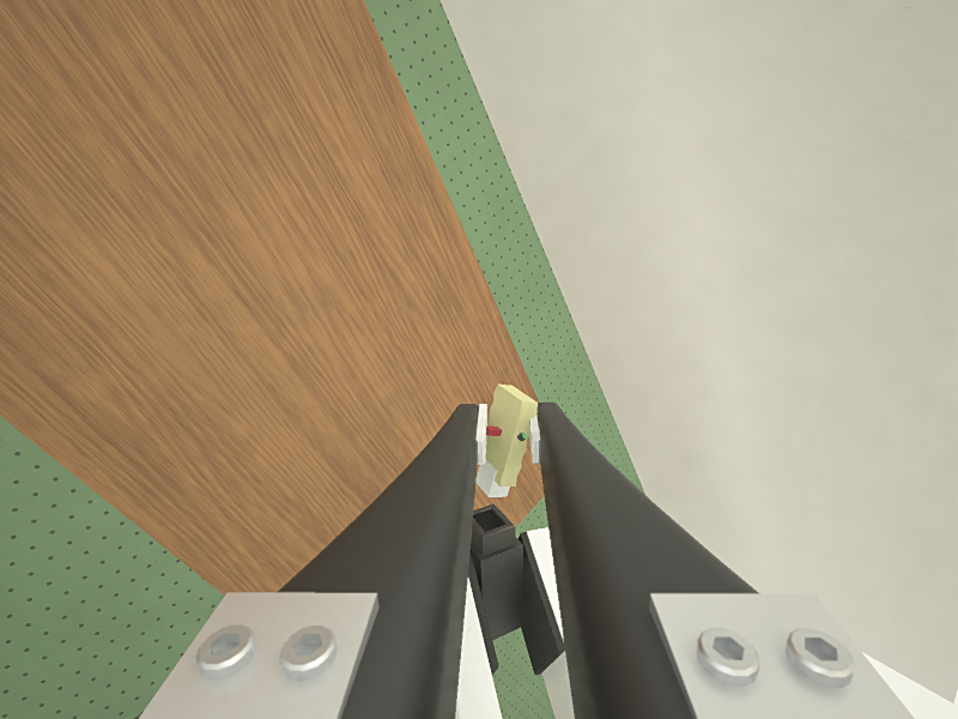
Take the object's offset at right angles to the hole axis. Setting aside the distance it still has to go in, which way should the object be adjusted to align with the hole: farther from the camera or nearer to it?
Farther
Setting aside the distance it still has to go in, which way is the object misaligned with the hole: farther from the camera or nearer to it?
Nearer
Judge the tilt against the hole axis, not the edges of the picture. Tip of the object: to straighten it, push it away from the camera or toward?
Away
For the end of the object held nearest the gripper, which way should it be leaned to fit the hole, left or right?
left
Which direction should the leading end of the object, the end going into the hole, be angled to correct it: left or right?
right
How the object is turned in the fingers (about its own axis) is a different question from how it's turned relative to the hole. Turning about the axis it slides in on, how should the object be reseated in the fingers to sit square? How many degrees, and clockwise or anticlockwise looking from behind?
30 degrees clockwise
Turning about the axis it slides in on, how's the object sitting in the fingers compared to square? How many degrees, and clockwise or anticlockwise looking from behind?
30 degrees anticlockwise
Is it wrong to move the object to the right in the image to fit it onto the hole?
Yes
